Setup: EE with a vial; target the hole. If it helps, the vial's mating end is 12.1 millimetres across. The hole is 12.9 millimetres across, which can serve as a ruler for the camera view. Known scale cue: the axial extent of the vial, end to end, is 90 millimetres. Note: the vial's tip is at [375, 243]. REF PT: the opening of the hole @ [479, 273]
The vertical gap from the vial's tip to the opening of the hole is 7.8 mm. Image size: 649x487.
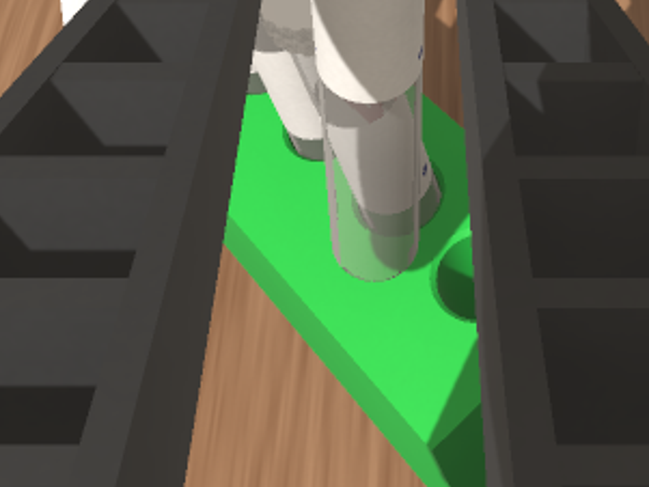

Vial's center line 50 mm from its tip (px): [368, 28]
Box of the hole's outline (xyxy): [435, 231, 525, 317]
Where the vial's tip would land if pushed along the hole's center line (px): [387, 270]
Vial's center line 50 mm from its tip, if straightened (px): [274, 22]

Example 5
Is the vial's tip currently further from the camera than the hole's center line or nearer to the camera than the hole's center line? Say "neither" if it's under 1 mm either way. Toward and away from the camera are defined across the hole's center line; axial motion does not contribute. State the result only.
Further

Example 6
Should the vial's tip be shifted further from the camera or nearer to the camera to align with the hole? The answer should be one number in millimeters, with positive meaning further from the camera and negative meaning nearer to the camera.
-6.2

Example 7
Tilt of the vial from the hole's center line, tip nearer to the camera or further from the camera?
Further

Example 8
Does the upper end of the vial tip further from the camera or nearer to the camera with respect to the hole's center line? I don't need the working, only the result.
Nearer

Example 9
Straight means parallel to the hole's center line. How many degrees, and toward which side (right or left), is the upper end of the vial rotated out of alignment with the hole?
11° to the right
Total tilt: 12°
